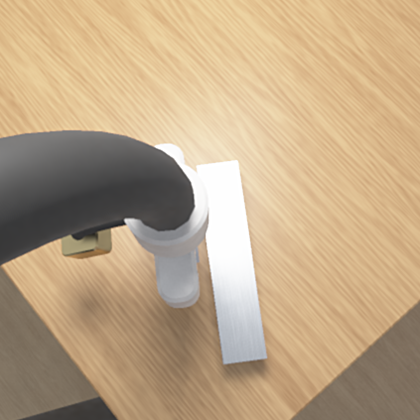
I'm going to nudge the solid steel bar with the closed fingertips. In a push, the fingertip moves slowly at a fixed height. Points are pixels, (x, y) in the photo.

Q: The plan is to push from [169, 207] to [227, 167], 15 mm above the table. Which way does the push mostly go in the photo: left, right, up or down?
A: right

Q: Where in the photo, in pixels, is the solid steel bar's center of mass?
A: [230, 260]

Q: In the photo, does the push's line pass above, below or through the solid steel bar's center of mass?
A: Above it

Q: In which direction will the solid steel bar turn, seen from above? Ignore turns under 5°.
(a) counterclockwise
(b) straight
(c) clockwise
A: c
